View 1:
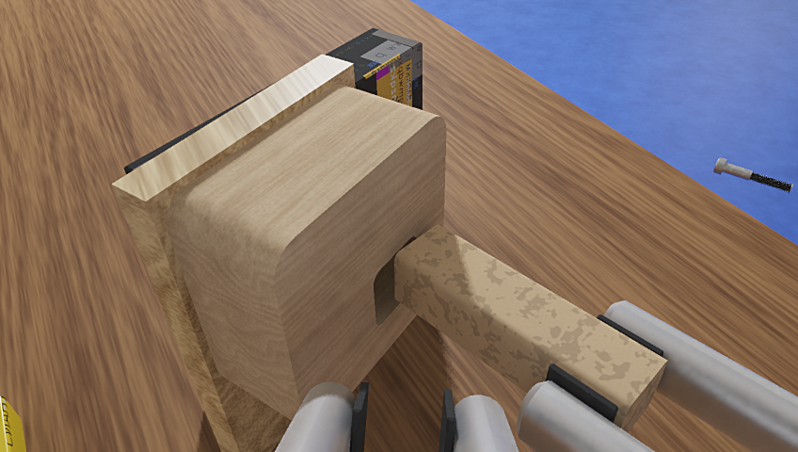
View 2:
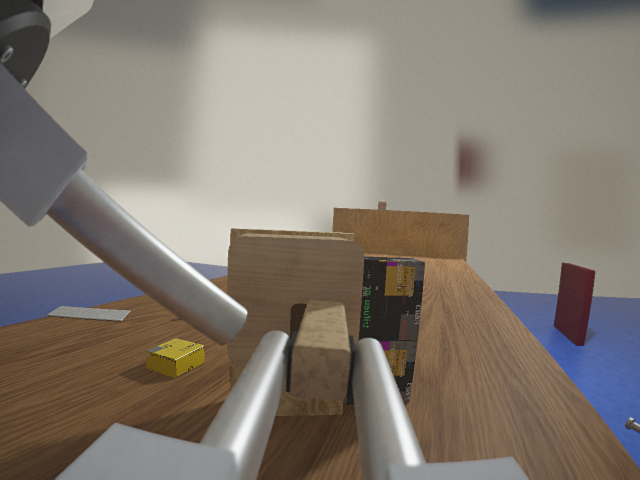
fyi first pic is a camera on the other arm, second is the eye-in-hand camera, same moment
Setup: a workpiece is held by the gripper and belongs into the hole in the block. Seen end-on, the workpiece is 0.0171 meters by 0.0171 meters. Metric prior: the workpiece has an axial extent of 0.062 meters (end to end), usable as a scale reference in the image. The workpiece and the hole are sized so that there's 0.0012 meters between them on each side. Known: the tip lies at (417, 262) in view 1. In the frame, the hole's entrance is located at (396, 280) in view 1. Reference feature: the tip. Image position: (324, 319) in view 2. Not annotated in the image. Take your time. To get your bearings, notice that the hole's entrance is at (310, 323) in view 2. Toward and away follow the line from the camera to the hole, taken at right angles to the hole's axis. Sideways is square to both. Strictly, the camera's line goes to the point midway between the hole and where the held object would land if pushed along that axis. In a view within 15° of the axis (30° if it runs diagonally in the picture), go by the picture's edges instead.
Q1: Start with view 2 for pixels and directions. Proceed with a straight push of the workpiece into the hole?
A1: Not yet. Swing the workpiece's back end 9° right and 5° farther from the camera, pivoting on its tip. Move the workpiece 7 mm left. Then push it straight in.
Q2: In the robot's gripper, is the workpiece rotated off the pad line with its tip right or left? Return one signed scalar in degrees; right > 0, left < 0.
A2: 0
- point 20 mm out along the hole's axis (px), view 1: (464, 312)
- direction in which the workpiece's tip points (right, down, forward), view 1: [-0.72, -0.45, 0.54]
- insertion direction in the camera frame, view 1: [-0.83, -0.35, 0.43]
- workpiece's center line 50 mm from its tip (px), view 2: (321, 358)
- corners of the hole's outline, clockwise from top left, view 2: (290, 303), (332, 304), (330, 343), (289, 343)
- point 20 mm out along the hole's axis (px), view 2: (316, 337)
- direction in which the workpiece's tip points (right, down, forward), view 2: [0.04, -0.06, 1.00]
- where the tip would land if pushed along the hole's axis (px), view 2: (323, 317)
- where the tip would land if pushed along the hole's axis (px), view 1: (408, 258)
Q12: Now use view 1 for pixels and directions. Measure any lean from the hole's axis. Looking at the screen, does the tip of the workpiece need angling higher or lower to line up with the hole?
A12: Lower
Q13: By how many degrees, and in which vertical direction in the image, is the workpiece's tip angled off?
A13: 8° up
